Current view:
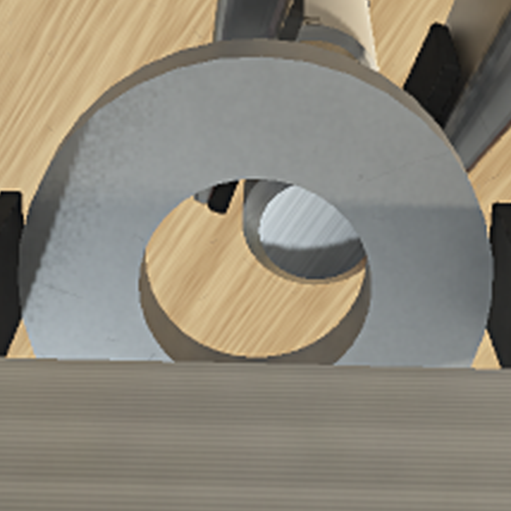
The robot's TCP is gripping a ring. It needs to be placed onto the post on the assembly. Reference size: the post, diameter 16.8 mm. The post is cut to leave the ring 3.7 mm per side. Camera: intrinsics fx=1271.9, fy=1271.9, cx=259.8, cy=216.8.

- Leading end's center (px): (255, 258)
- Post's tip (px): (316, 231)
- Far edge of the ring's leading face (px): (258, 452)
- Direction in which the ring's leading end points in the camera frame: [0.01, -0.36, 0.93]
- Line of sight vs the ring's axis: 23 degrees
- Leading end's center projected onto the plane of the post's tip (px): (256, 240)
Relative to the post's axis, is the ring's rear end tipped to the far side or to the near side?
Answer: Near side
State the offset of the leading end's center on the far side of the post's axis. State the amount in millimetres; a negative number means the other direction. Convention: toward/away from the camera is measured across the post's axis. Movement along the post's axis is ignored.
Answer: 1.1
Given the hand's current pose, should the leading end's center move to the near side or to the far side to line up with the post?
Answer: Near side
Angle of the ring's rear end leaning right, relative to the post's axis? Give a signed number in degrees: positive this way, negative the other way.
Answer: 1
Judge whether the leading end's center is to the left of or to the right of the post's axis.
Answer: Left
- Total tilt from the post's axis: 9 degrees
